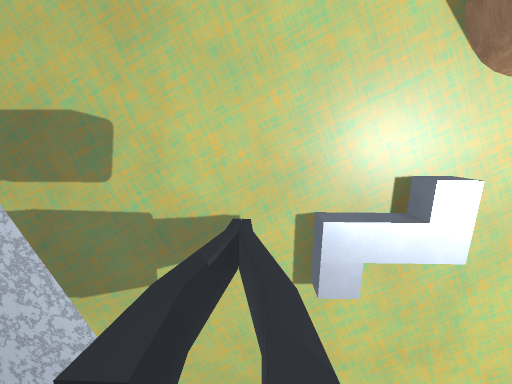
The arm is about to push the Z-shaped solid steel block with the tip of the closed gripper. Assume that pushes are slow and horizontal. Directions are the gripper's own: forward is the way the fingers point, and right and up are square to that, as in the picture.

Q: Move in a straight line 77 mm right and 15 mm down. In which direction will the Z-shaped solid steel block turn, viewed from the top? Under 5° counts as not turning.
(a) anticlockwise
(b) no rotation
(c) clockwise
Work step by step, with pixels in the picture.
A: The push goes from (241, 235) to (355, 260).
In the picture, it goes mostly right.
The center of mass is at (386, 236).
The push's line passes below the center of mass.
Pushing right, below the center of mass, turns it counterclockwise.
Answer: a
